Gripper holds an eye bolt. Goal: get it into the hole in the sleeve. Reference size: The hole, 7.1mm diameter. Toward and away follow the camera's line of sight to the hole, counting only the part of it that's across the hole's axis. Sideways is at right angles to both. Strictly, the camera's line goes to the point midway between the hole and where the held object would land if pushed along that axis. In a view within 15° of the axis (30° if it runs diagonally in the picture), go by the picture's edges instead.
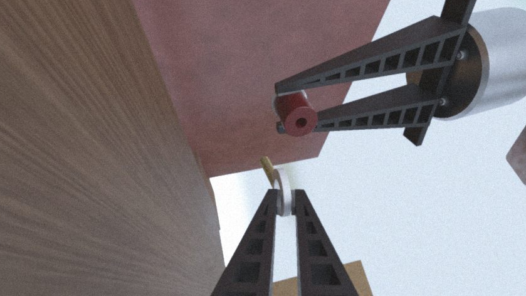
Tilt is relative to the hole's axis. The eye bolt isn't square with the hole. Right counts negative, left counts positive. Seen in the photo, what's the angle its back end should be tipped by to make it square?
6°
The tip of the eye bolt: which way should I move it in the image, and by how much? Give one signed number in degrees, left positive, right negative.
-6°
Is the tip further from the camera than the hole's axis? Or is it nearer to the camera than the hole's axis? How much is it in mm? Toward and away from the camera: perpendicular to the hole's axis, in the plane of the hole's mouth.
further, 13.1 mm
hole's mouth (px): (301, 122)
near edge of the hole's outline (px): (299, 118)
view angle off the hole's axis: 38°
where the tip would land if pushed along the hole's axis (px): (263, 158)
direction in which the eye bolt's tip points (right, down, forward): [-0.23, -0.40, 0.89]
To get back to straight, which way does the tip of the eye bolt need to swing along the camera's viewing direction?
Toward the camera
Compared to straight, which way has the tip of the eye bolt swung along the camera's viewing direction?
Away from the camera
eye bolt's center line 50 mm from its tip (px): (286, 202)
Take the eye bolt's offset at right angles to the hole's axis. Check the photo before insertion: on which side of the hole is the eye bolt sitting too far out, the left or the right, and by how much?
The left, 29.3 mm
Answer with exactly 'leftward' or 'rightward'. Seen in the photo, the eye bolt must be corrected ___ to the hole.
rightward
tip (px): (264, 160)
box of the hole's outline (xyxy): [295, 117, 306, 128]
